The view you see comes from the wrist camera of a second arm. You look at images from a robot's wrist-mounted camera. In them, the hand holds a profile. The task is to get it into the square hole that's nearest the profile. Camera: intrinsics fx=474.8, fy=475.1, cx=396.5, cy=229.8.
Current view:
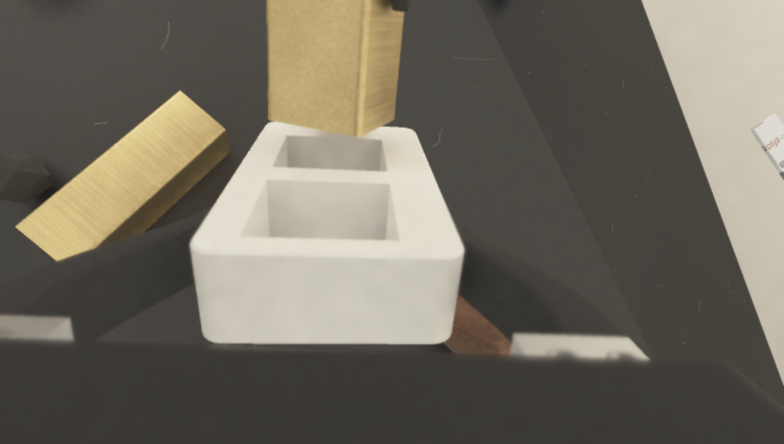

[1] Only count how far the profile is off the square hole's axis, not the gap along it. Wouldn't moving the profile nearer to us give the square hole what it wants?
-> Yes
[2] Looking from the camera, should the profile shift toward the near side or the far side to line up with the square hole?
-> Near side
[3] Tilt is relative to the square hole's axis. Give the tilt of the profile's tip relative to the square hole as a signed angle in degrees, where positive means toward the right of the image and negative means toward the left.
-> -1.6°
